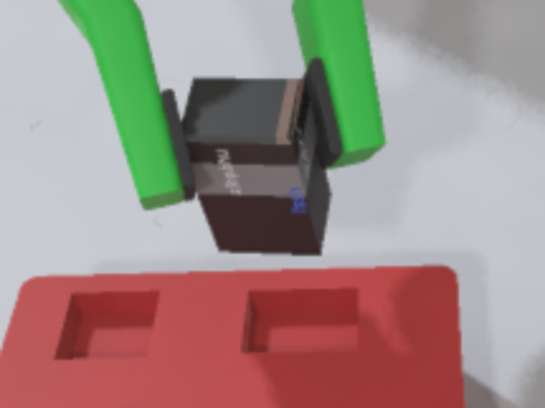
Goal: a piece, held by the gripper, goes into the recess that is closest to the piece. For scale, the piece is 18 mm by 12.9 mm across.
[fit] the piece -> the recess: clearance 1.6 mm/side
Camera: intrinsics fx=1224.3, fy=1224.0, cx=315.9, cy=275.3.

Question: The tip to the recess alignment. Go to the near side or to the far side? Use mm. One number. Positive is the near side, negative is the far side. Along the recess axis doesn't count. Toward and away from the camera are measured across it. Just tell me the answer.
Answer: +1.5
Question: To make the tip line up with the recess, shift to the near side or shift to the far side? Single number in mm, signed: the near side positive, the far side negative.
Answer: +1.5
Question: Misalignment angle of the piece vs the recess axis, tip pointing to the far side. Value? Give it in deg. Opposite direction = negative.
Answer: +13
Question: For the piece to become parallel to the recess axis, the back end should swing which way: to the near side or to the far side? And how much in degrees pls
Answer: 13° to the far side
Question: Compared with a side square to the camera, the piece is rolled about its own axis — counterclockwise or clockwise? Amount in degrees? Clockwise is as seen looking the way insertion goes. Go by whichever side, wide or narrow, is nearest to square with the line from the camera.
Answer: 23° clockwise
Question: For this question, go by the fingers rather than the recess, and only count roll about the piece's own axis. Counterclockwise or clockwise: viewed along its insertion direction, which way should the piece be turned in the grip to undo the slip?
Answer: It should be turned counterclockwise in the grip.
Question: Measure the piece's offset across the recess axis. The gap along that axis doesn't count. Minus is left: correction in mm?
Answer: 2.1 mm
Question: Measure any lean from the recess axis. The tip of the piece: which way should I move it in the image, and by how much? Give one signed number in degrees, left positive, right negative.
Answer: 5°
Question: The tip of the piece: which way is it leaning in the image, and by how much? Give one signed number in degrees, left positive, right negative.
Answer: -5°
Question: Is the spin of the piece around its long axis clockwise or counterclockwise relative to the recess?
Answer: clockwise
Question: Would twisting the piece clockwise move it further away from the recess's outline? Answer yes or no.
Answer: Yes
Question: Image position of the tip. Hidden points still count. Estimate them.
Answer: (276, 225)
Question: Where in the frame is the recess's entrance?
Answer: (300, 319)
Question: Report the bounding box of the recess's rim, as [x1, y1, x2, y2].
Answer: [240, 287, 359, 353]
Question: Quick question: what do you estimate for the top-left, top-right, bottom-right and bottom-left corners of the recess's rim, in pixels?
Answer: (248, 290), (359, 287), (357, 350), (240, 353)
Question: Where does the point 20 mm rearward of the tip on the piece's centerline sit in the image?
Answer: (254, 154)
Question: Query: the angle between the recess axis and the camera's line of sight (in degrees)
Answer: 45
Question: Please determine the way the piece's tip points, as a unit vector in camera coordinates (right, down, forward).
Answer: [0.15, 0.54, 0.83]
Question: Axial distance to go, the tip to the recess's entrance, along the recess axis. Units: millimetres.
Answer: 22.3 mm
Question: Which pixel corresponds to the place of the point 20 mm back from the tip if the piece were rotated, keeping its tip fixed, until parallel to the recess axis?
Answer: (263, 133)
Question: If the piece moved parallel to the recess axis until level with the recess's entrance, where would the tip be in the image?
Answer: (288, 315)
